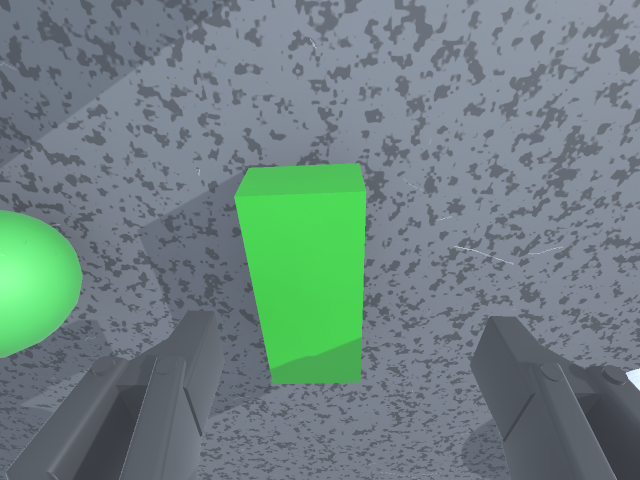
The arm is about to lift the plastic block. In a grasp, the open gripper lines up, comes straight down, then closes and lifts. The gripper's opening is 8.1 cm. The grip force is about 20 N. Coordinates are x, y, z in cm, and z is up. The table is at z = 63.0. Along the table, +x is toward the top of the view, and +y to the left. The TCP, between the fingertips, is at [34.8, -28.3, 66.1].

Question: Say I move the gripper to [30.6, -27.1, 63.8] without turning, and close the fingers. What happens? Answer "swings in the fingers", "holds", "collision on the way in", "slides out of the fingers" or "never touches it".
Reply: holds

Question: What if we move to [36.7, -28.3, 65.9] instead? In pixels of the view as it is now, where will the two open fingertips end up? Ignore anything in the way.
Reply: [212, 286] and [491, 291]
